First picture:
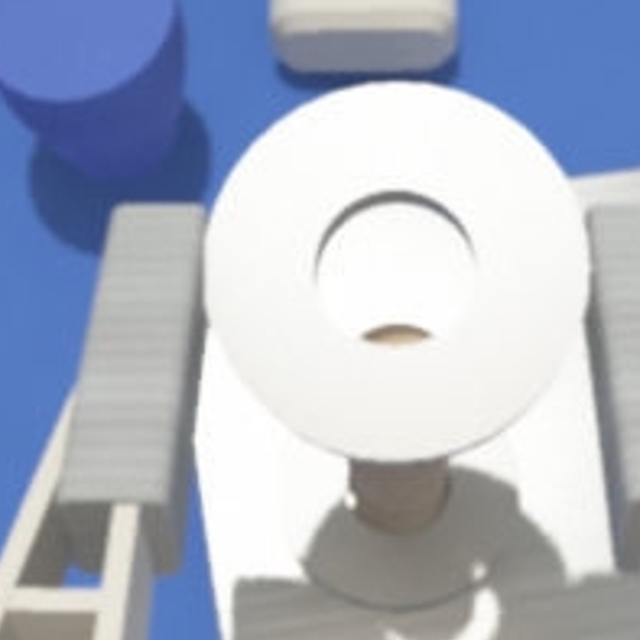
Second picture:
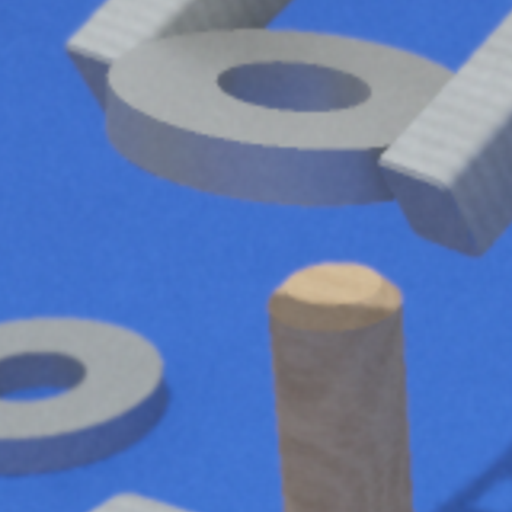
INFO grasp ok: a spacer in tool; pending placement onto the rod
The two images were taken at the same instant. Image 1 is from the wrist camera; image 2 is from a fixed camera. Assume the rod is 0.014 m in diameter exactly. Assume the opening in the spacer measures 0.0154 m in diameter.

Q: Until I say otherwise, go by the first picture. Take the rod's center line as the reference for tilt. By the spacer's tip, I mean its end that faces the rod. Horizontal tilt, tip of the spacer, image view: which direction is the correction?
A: Left

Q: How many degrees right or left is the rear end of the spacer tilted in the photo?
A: 2° left.

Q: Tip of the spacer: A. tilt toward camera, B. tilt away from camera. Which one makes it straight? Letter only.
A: A

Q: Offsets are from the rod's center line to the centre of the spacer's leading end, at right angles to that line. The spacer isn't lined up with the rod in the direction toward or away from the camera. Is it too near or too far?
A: Too far

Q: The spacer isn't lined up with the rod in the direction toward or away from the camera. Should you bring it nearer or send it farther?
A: Nearer

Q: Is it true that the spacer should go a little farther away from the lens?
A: No
